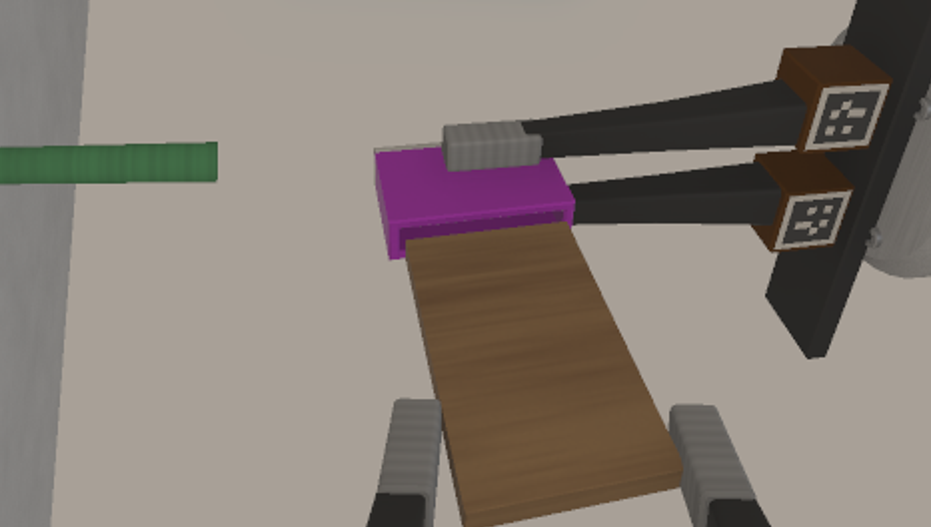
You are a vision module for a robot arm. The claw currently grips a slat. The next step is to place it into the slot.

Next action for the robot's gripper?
It's lined up and straight, so push it straight in.
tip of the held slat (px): (487, 238)
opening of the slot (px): (483, 231)
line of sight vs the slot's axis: 42°
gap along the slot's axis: 2.1 mm
